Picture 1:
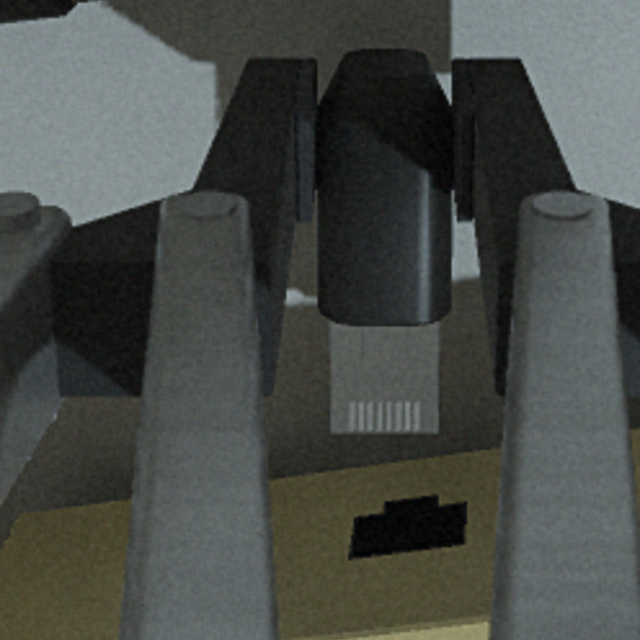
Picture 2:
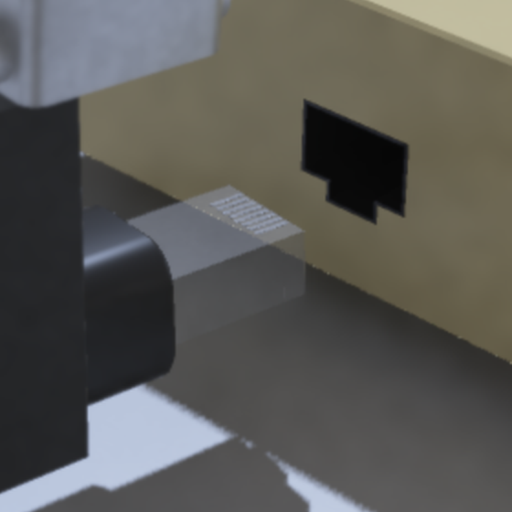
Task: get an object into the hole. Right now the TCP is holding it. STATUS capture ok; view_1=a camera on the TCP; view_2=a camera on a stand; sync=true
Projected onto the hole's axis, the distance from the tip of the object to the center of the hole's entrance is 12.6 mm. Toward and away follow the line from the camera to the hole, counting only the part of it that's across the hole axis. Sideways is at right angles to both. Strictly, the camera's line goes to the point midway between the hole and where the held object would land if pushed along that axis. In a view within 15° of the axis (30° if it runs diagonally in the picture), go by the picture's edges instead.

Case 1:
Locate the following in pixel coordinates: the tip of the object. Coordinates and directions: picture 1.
(384, 418)

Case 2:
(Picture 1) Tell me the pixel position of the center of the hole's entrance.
(408, 530)

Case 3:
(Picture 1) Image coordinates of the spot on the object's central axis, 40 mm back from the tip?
(384, 76)

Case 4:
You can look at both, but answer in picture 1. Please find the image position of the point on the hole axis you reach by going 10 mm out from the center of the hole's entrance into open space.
(390, 454)

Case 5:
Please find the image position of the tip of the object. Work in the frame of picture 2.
(268, 238)

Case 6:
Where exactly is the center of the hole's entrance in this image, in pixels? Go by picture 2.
(353, 157)

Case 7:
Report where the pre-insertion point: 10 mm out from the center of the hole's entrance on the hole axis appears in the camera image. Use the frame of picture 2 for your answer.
(285, 196)

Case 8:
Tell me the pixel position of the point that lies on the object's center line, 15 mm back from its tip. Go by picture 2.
(133, 288)

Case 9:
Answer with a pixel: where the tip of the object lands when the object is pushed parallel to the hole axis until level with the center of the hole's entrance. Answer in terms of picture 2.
(355, 188)

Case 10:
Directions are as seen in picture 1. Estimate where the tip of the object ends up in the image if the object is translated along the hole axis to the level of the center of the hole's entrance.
(407, 513)

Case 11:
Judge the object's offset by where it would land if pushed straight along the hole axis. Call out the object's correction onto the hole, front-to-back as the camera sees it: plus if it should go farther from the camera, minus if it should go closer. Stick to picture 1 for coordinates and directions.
-3.3 mm

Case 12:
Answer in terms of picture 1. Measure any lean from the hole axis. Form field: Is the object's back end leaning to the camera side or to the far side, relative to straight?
The back end leans 3° to the camera side.

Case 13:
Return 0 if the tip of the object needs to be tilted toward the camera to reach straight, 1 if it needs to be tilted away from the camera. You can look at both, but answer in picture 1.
0

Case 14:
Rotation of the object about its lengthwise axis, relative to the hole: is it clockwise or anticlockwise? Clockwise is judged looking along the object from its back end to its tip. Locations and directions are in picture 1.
Anticlockwise
